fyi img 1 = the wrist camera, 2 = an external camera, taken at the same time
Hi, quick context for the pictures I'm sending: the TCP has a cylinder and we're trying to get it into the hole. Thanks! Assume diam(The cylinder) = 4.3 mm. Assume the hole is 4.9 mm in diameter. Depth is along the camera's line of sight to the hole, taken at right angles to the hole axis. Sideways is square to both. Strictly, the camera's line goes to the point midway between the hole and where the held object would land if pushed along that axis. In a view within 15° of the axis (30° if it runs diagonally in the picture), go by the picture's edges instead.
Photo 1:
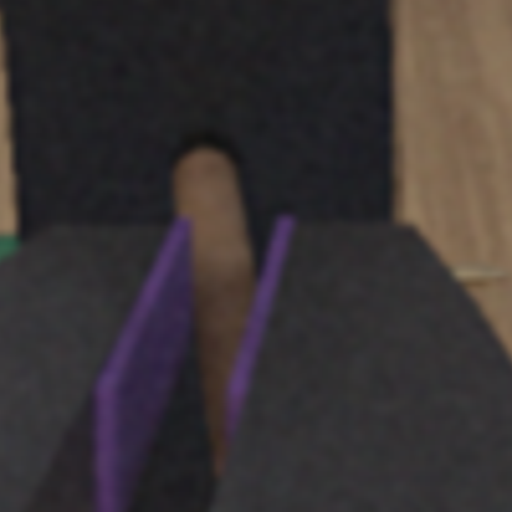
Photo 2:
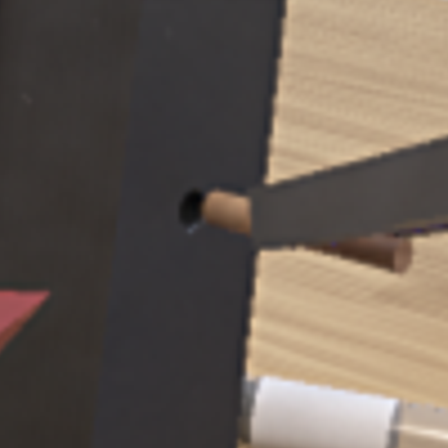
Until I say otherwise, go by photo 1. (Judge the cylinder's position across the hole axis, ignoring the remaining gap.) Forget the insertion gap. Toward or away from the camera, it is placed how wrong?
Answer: Too much toward the camera
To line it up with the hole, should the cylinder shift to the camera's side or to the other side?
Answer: the other side
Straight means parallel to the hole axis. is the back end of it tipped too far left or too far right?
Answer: right
